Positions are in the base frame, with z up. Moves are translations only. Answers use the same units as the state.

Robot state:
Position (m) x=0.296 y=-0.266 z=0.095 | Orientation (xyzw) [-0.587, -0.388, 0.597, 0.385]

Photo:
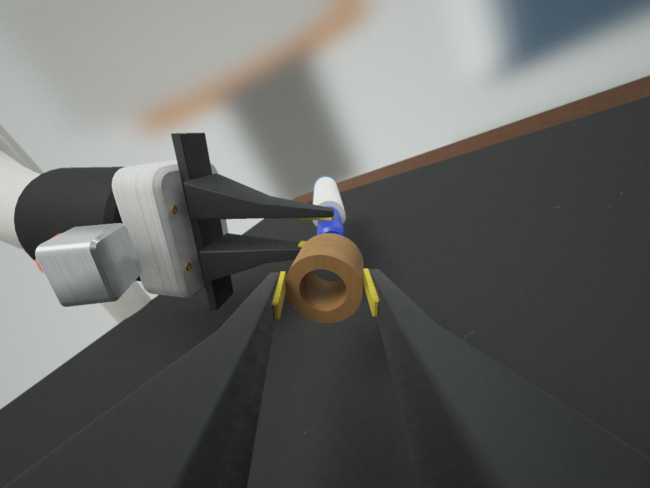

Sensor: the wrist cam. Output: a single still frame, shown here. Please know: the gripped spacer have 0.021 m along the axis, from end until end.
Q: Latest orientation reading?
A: [-0.587, -0.388, 0.597, 0.385]
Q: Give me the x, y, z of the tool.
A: x=0.296 y=-0.266 z=0.095
